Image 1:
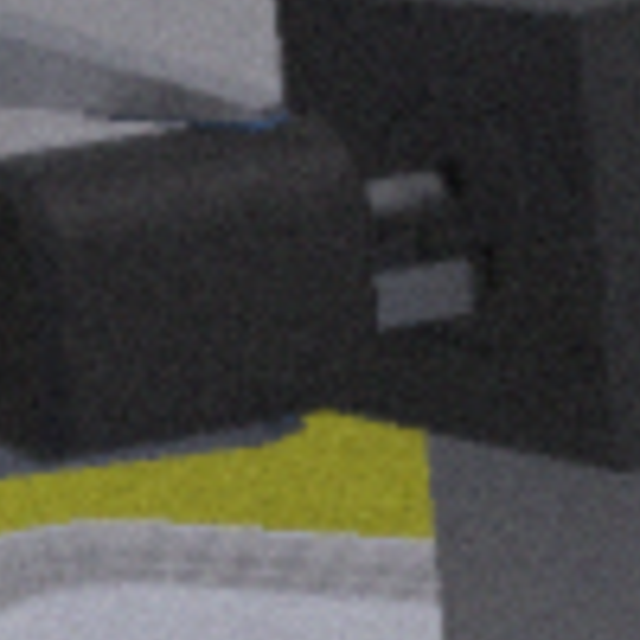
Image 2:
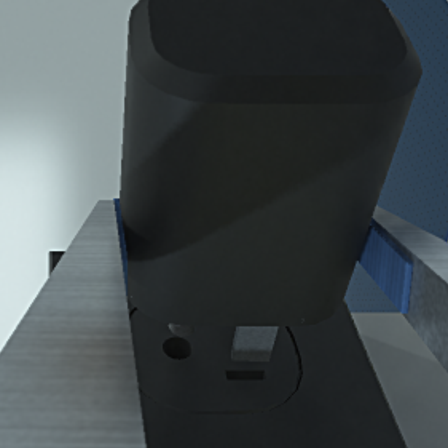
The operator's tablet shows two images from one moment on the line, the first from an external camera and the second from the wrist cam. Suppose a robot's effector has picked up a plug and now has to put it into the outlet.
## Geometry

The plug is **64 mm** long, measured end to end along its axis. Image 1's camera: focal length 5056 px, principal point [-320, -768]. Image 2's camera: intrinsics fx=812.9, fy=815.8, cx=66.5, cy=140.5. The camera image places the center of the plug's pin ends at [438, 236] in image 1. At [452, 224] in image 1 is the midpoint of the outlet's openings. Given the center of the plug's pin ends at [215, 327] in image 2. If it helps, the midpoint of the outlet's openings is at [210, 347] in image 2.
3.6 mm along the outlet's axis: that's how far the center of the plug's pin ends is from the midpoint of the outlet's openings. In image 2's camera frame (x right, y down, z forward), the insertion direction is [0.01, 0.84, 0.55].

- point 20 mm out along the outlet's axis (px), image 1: [330, 250]
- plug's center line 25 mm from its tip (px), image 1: [267, 266]
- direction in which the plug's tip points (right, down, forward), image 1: [0.91, -0.07, 0.41]
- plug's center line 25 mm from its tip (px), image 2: [233, 231]
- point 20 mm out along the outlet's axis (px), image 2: [221, 262]
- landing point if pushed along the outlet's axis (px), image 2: [213, 341]
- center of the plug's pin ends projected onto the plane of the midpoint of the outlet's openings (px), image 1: [460, 231]
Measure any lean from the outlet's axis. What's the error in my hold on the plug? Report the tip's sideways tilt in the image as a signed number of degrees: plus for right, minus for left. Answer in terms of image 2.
-2.0°
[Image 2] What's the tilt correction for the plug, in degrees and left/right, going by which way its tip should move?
2.0° right
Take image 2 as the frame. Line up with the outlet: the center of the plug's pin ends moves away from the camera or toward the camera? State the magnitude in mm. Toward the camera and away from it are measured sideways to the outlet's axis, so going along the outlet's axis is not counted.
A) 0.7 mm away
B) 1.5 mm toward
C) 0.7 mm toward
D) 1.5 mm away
B
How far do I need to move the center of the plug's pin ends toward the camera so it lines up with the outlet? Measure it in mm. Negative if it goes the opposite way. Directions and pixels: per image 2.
1.5
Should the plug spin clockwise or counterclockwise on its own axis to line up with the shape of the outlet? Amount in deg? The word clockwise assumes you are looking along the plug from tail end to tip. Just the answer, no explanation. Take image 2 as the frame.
counterclockwise, 1.9°
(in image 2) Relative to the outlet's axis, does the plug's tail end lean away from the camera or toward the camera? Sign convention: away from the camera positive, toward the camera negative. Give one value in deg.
-7.8
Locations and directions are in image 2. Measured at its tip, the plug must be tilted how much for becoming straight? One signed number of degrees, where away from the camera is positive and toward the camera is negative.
-7.8°
